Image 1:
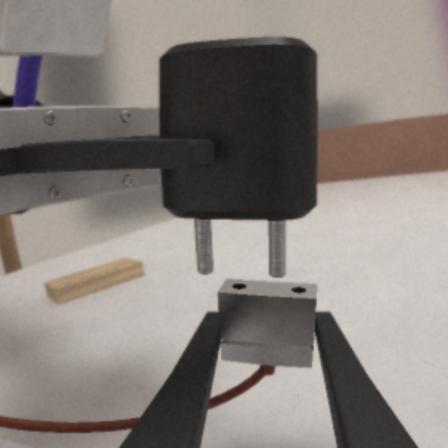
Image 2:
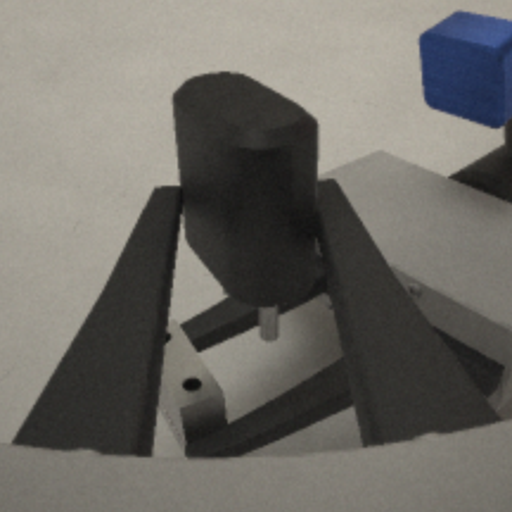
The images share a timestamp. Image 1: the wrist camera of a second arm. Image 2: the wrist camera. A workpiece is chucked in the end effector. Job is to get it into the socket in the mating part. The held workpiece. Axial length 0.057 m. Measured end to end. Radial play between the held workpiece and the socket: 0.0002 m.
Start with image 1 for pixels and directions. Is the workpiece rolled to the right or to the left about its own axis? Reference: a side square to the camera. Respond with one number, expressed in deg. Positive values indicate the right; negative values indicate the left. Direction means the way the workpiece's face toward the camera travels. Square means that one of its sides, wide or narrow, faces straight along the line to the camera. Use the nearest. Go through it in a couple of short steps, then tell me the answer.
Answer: Across its tip, its midline runs from (198, 271) to (285, 275)
Square to the camera, that would run from (196, 275) to (285, 272)
So it's rolled about 12° to the left
So: -12
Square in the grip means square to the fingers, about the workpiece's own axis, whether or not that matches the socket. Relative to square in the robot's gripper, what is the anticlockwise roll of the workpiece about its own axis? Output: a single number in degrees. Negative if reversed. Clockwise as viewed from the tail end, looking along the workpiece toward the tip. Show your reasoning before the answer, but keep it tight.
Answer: Across its tip, its midline runs from (198, 271) to (285, 275)
Square in the fingers, that would run from (208, 265) to (278, 283)
So it's rolled about 27° anticlockwise
So: 27
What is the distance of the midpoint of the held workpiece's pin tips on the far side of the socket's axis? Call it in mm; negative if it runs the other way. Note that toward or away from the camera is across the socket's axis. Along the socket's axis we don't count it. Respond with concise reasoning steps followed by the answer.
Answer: Image 1: tip at (240, 274), socket at (268, 288)
Image 2: tip at (249, 313), socket at (176, 360)
Let g be the gap along the axis, d the offset away from image 1's camera, and s the offset to the right in image 1
s ≈ -7.9 mm
In image 1 it looks 3.6 mm out along the axis: 0.91 g + 0.41 d + 0.02 s = 3.6
In image 2 it looks 19.1 mm across the axis (right is positive): -0.9 d - 0.43 s = 19.1
Solving: g = 12.0 mm, d = -17.4 mm
So: -17.4
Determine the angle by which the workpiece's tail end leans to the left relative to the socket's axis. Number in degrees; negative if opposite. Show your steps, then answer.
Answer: Tip at (240, 274)
50 mm back along its center line: (236, 74)
If it were straight, that would be at (239, 74)
The difference has a component of 3.0 px to the left
At about 4.17 px/mm, that's 3.0 / 4.17 = 0.7 mm
Its tail end leans asin(0.7 / 50) = 1° that way, so its tip points to the right
So: 1
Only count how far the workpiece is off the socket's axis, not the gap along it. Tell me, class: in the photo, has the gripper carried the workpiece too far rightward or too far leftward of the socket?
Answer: It has carried it too far leftward.
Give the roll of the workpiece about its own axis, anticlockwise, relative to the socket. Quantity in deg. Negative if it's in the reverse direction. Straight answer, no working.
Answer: 1
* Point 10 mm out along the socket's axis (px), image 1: (268, 258)
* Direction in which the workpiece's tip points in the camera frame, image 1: [0.01, 0.98, 0.20]
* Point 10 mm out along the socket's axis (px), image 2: (172, 332)
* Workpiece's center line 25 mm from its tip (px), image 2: (245, 231)
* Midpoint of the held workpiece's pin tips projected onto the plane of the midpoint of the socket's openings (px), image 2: (251, 347)
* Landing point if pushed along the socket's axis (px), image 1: (241, 314)
